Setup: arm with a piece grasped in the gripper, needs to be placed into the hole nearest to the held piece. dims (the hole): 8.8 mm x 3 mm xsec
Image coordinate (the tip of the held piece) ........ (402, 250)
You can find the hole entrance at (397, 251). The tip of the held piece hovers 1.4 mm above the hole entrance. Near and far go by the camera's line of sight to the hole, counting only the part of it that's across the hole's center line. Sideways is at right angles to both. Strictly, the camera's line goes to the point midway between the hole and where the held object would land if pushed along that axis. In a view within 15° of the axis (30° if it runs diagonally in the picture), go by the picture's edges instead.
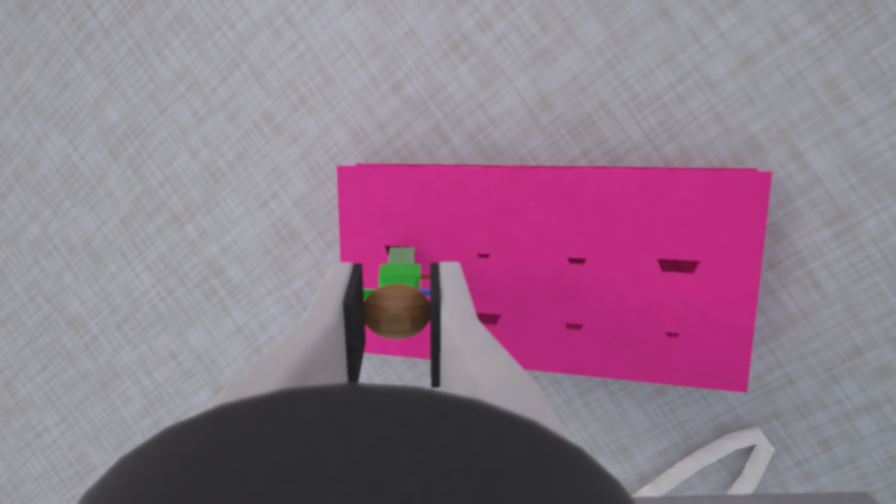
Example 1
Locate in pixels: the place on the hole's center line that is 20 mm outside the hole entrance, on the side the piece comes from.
(374, 264)
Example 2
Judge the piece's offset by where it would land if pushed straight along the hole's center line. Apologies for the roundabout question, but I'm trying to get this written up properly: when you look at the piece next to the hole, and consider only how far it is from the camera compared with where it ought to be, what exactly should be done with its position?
Move it farther from the camera
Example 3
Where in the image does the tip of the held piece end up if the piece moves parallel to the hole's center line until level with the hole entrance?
(403, 249)
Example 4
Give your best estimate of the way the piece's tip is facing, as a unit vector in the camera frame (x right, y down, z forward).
[-0.04, -0.37, 0.93]
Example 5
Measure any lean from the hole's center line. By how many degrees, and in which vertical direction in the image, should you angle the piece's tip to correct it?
18° down
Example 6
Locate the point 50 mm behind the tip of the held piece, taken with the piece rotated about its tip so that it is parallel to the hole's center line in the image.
(334, 289)
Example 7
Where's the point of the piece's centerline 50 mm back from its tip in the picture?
(395, 324)
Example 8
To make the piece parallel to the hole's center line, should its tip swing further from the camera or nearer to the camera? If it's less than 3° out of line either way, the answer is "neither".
Nearer
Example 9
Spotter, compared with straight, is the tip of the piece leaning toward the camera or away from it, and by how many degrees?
Away from the camera, 10°
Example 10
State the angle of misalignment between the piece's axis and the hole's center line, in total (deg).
20°
